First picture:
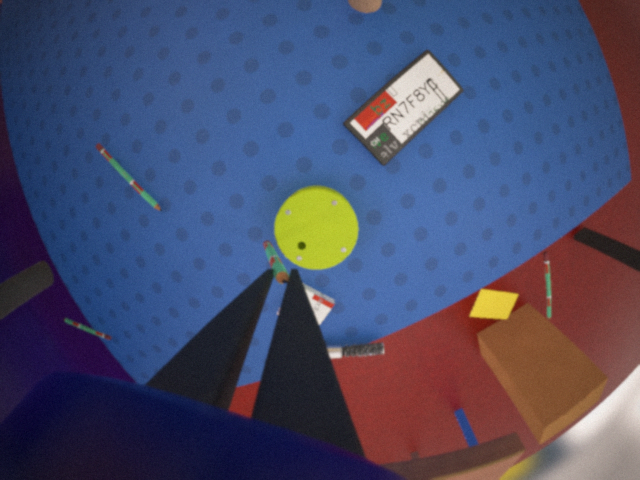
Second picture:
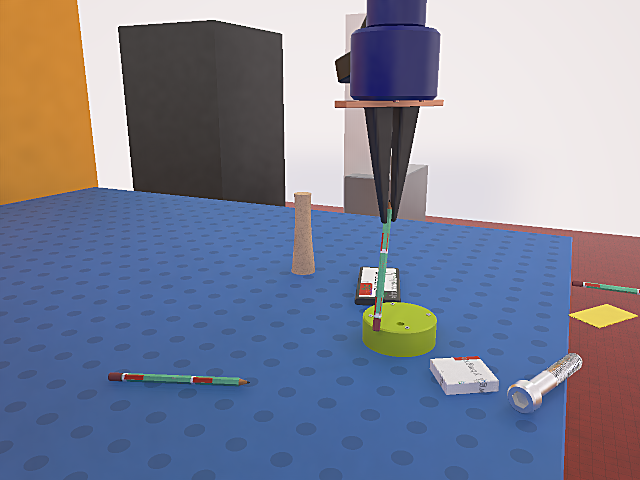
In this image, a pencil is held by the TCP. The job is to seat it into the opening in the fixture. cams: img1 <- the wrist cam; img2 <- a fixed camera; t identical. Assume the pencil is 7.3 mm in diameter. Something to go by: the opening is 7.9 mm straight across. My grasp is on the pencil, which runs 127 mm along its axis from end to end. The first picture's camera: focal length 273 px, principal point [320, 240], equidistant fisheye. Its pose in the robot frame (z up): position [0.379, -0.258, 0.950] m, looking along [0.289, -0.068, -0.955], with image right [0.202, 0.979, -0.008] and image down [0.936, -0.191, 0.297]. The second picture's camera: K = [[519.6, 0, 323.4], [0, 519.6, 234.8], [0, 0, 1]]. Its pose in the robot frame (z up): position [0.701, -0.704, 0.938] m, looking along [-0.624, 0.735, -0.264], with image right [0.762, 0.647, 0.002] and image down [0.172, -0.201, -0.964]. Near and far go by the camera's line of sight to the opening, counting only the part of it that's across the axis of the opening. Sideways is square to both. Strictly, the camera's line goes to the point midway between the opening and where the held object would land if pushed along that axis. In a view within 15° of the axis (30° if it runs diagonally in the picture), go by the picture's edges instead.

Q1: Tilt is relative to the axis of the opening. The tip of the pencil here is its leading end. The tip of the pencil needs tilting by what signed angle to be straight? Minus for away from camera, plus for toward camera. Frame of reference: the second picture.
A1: -18°

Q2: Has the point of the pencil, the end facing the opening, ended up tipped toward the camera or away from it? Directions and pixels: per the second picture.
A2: Toward the camera

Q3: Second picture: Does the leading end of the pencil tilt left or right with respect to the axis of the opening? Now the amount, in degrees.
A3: 4° left

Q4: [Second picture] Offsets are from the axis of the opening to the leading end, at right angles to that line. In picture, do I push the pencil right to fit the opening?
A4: Yes

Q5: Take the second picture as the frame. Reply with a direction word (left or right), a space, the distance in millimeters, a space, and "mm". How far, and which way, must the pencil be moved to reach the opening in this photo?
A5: right 23.3 mm

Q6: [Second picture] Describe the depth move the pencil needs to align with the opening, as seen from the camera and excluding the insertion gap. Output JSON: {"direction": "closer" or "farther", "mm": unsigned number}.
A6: {"direction": "farther", "mm": 21.4}

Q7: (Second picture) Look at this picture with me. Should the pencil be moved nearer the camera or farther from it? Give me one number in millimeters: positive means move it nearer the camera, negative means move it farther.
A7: -21.4 mm

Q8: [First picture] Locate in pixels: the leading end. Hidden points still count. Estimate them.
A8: [267, 244]

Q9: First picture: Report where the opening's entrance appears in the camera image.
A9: [301, 245]

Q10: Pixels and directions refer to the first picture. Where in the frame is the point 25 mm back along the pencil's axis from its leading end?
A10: [268, 248]

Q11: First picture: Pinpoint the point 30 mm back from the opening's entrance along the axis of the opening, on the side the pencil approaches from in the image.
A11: [299, 257]

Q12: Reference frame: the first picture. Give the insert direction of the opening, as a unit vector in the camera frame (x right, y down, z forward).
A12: [0.01, -0.30, 0.95]

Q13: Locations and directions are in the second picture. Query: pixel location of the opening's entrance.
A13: [400, 323]

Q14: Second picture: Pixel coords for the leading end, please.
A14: [375, 330]

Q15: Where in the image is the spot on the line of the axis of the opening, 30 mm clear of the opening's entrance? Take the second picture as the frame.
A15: [401, 295]

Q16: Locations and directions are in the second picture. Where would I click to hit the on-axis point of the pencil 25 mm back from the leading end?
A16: [378, 304]

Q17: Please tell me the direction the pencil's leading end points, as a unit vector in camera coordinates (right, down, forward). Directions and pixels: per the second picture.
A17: [-0.11, 0.99, -0.03]

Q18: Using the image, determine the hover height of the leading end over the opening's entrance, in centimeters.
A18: 0.10

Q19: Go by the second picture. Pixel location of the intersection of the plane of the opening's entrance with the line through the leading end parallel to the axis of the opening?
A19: [375, 331]

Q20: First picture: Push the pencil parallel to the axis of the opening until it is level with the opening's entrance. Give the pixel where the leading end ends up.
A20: [267, 243]

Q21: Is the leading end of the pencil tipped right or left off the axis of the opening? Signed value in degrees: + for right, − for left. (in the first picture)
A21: -10

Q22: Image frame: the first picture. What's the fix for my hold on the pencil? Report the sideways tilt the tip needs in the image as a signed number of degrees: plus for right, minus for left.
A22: 10°
